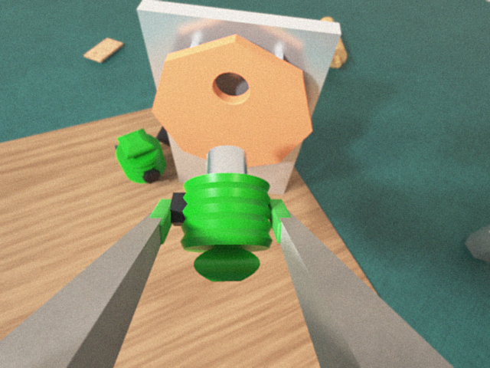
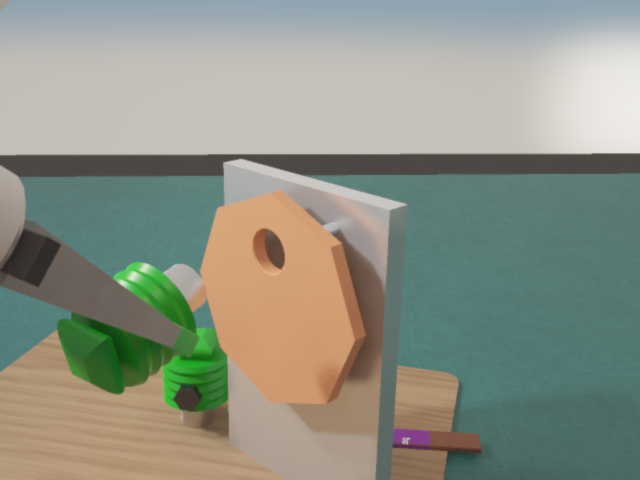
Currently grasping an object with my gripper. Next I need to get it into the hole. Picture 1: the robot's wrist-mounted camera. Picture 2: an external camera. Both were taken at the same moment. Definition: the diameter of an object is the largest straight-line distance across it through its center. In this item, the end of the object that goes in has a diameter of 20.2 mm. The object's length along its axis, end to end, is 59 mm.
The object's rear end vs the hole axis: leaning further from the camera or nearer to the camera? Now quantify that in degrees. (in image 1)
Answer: further, 13°
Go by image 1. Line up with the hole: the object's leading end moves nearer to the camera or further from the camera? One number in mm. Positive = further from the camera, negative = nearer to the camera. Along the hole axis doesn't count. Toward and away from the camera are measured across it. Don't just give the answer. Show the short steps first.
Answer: Image 1: tip at (227, 154), hole at (231, 89)
Image 2: tip at (189, 283), hole at (268, 251)
Let g be the gap along the axis, d the offset away from image 1's camera, and s the offset to the right in image 1
s ≈ 4.5 mm
In image 1 it looks 30.2 mm out along the axis: 0.62 g + 0.78 d - 0.02 s = 30.2
In image 2 it looks 2.8 mm across the axis (down is positive): 0.83 d + 0.55 s = 2.8
Solving: g = 48.4 mm, d = 0.4 mm
Answer: -0.4
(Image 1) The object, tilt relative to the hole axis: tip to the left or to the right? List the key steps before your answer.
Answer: Tip at (227, 154)
50 mm back along its center line: (226, 258)
If it were straight, that would be at (209, 251)
The difference has a component of 19.6 px to the right
At about 2.4 px/mm, that's 19.6 / 2.4 = 8.2 mm
Its rear end leans asin(8.2 / 50) = 9° that way, so its tip points to the left
Answer: left
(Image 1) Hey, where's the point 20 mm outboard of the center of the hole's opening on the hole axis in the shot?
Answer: (226, 112)
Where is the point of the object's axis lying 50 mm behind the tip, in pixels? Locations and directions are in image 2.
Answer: (96, 352)
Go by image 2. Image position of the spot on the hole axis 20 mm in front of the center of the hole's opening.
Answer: (235, 262)
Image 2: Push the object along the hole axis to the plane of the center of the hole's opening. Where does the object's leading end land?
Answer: (274, 256)
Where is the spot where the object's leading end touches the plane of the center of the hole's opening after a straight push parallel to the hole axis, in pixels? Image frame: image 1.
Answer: (238, 91)
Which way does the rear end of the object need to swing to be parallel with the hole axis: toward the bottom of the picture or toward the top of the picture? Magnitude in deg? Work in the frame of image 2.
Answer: up, 16°
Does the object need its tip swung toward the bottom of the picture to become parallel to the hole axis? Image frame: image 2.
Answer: yes
